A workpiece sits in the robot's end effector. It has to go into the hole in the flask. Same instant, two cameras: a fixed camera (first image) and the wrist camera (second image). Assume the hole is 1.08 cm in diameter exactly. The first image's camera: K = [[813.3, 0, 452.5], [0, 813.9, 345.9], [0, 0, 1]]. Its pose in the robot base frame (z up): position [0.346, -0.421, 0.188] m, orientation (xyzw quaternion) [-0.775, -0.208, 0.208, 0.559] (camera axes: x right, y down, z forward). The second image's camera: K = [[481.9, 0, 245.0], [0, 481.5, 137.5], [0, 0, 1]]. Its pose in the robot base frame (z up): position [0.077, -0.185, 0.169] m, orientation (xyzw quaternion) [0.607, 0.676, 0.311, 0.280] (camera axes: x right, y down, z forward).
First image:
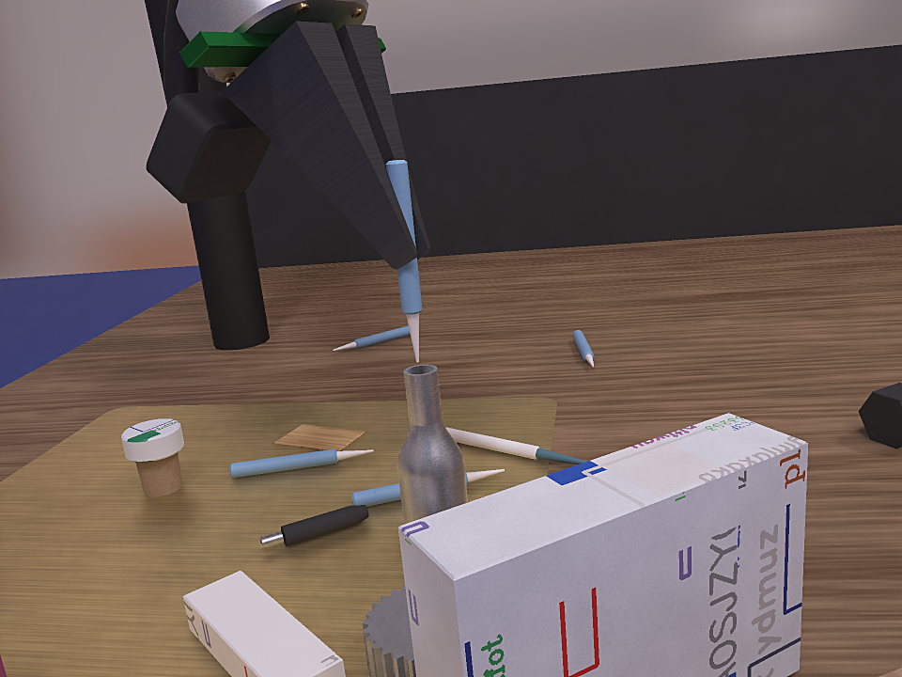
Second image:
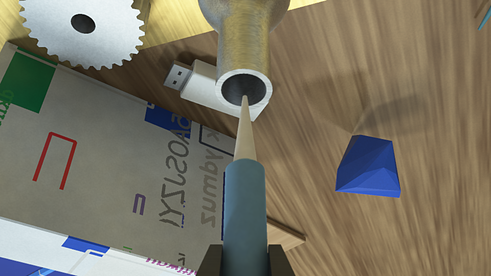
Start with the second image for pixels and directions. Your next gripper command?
It's lined up and straight, so slide it straight in.
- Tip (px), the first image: (417, 361)
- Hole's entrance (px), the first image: (420, 369)
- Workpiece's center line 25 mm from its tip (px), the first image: (411, 301)
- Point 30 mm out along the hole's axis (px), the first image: (412, 297)
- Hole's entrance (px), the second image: (243, 90)
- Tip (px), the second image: (244, 96)
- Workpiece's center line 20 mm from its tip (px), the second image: (245, 165)
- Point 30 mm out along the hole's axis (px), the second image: (243, 196)
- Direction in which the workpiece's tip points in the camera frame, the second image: [0.00, -0.76, 0.65]
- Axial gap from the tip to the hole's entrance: 3.2 mm
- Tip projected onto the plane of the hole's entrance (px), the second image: (244, 87)
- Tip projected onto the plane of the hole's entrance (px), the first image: (418, 369)

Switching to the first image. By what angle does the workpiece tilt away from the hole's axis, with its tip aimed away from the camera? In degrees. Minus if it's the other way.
-0.1

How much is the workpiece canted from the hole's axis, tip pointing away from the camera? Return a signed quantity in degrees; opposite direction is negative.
-0.1
